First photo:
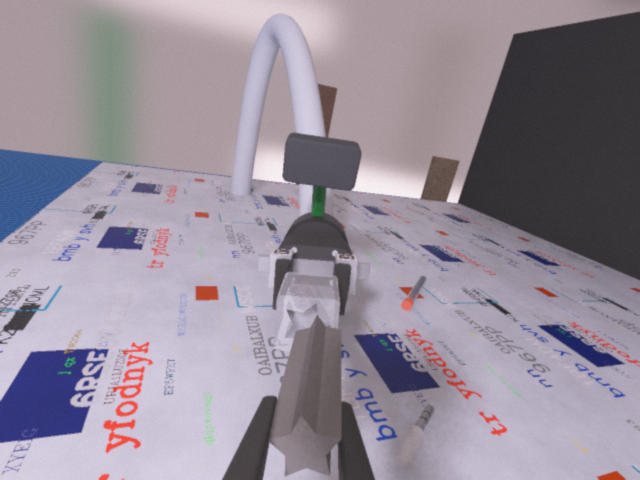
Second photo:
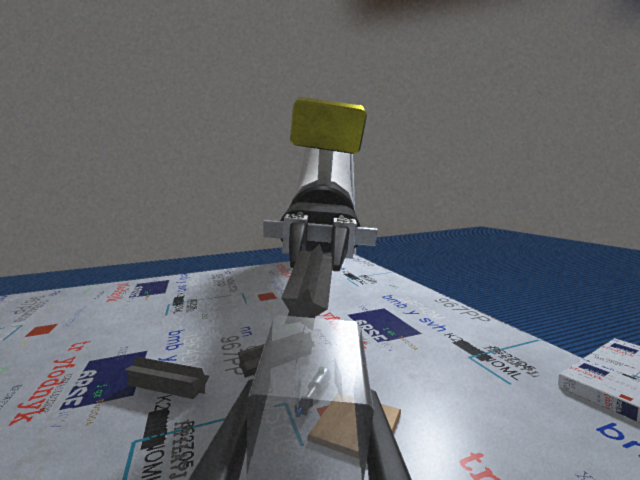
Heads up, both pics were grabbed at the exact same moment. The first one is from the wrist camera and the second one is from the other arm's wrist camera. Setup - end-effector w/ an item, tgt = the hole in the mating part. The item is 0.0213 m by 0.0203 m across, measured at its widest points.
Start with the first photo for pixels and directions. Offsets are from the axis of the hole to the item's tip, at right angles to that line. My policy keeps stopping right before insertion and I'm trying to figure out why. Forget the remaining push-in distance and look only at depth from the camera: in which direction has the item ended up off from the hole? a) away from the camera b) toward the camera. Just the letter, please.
b
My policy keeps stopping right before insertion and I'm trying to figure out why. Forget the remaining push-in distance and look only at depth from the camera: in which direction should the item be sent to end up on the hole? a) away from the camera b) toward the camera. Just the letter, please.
a
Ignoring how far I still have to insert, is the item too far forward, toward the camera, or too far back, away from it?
It's too far forward.
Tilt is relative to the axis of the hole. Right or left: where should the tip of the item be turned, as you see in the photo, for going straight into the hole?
left
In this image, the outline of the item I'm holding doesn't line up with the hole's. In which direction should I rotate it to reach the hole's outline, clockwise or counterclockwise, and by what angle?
Clockwise, 27°.
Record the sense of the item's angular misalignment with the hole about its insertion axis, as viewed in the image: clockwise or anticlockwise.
anticlockwise
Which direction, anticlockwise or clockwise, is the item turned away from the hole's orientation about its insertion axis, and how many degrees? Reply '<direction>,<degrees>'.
anticlockwise,27
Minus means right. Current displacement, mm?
-6.6 mm
